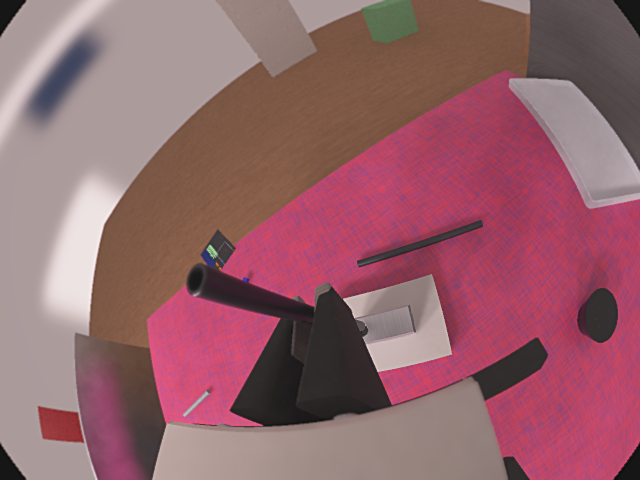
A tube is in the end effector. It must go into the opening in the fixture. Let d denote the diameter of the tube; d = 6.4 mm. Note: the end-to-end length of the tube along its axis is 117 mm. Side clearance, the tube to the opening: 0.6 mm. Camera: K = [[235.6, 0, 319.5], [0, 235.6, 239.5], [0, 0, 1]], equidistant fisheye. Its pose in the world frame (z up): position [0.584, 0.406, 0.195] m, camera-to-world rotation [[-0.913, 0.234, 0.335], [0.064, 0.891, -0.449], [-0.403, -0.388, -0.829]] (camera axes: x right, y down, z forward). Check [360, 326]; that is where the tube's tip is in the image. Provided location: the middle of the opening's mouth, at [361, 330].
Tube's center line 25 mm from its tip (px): [348, 323]
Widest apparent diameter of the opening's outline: 12 px
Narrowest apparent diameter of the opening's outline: 11 px
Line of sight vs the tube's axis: 15°
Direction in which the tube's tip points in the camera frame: [0.41, 0.39, 0.83]
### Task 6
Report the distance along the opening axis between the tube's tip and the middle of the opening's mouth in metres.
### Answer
Hard to tell when looking along the axis: probably 0.000 to 0.017 m. A look from the side would help.
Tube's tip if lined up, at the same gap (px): [359, 330]
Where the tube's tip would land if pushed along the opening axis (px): [362, 326]
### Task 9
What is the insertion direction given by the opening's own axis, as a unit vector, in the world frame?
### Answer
[0.00, 0.00, -1.00]
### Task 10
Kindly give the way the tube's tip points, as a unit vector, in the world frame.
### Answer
[0.00, 0.00, -1.00]
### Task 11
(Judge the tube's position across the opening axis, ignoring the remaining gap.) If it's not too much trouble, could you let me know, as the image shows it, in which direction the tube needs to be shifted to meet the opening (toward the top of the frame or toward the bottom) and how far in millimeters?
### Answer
Toward the bottom of the frame, 2 mm
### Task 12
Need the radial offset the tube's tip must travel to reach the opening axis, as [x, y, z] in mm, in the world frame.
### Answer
[0.8, 2.4, 0.0]
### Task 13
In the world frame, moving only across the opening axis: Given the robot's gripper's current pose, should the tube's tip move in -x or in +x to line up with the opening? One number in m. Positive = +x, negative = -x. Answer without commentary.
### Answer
0.001
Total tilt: 0°
